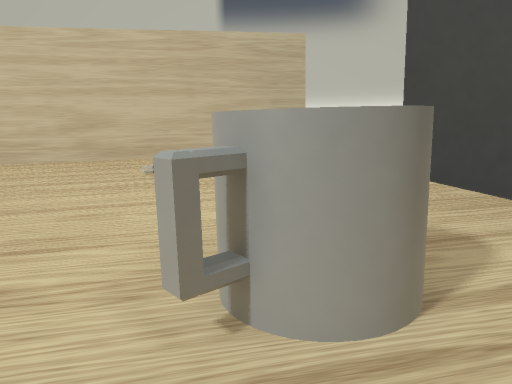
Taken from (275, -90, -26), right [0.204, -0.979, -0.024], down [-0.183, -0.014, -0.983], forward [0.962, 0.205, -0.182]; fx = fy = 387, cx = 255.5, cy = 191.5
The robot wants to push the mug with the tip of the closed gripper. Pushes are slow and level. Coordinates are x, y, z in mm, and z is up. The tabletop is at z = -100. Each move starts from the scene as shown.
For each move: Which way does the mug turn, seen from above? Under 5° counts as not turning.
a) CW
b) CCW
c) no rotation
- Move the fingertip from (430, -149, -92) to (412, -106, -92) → a
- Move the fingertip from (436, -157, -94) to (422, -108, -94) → a
